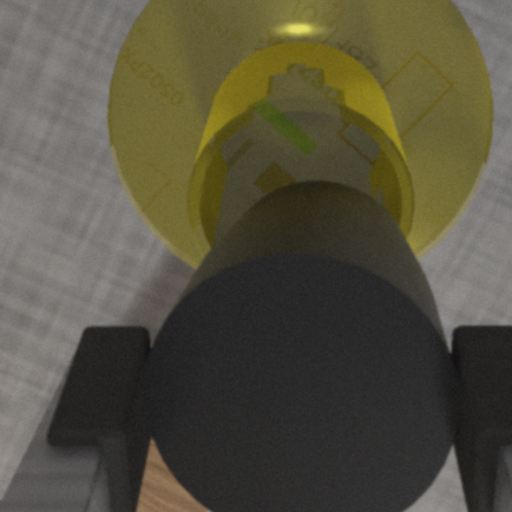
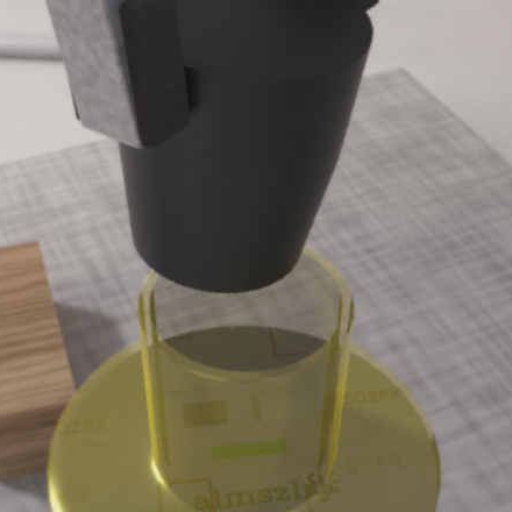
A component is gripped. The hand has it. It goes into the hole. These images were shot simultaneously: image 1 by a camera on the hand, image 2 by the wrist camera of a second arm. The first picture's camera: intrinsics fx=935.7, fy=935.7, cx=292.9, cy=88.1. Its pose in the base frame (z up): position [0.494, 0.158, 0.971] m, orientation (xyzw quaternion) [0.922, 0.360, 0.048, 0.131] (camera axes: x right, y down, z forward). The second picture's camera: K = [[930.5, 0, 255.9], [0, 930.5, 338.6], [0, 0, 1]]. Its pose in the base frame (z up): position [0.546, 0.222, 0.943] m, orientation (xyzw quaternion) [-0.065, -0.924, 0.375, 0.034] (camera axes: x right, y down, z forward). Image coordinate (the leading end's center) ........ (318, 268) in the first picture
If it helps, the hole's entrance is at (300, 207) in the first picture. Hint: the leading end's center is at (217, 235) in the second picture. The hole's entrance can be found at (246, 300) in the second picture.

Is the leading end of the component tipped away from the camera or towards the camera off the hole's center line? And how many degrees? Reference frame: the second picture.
Towards, 1°
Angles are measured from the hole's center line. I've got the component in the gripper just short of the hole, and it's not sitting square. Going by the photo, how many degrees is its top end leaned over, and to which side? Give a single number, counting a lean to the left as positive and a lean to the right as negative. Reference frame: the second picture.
-6°
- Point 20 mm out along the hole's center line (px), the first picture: (301, 270)
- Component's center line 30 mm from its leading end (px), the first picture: (302, 380)
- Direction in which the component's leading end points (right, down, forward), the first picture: [0.08, -0.20, 0.98]
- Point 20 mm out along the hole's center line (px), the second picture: (246, 196)
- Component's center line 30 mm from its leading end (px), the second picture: (240, 45)
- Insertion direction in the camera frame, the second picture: [-0.01, 0.70, 0.72]
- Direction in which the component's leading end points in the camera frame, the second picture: [-0.12, 0.70, 0.70]
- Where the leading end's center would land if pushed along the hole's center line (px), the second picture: (218, 298)
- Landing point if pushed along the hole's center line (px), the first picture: (316, 229)
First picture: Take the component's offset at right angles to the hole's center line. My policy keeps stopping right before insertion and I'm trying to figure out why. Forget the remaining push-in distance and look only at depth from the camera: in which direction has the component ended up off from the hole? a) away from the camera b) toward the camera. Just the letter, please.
a
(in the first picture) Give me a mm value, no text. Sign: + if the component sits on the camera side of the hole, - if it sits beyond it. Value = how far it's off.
-3.5
